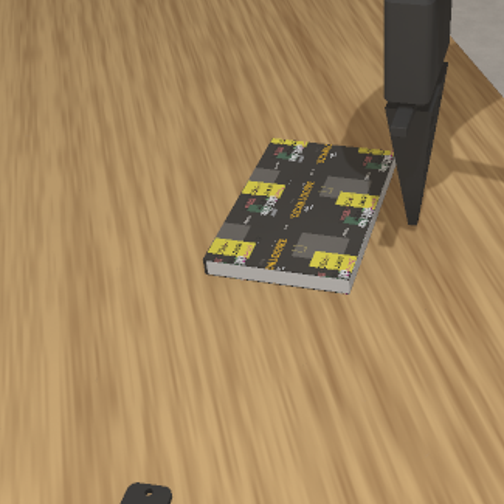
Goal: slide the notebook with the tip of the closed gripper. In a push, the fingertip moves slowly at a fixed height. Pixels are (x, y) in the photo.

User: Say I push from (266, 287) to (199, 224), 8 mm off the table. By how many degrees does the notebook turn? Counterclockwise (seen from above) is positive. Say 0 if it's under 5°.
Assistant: -28
